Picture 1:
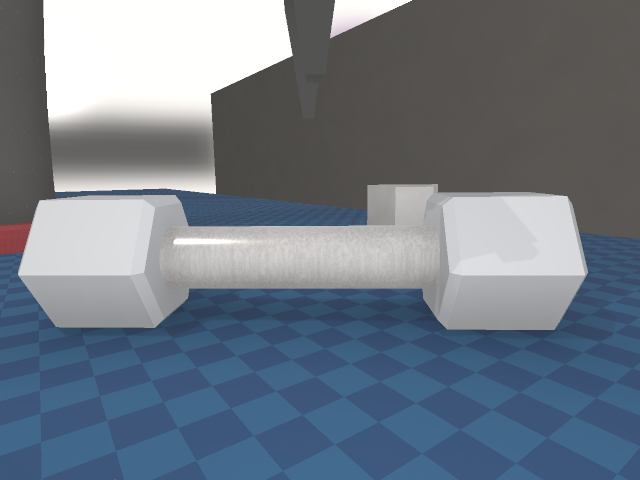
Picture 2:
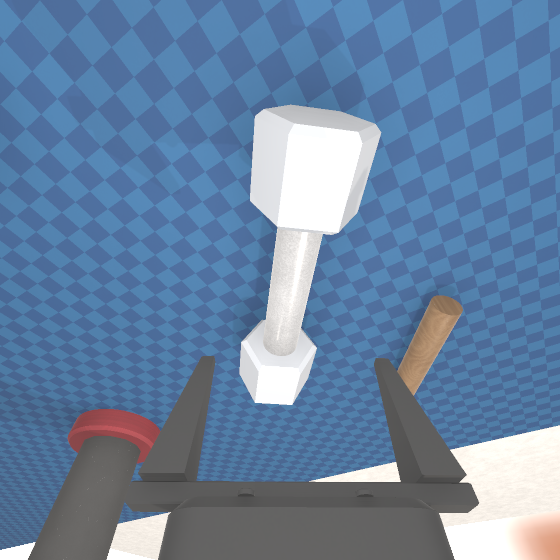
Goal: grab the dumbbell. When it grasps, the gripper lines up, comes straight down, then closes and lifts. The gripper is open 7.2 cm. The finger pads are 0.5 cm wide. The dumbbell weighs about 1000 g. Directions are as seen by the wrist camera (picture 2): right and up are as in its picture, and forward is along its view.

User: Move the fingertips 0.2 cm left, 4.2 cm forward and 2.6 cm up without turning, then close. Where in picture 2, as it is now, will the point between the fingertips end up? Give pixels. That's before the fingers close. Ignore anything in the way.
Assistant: (289, 297)

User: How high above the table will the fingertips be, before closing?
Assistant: 3.1 cm

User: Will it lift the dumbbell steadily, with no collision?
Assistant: No

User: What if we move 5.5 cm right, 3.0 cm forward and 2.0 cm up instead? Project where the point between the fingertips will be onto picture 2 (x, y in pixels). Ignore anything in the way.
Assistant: (392, 308)

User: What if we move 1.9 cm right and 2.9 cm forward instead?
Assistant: (327, 345)
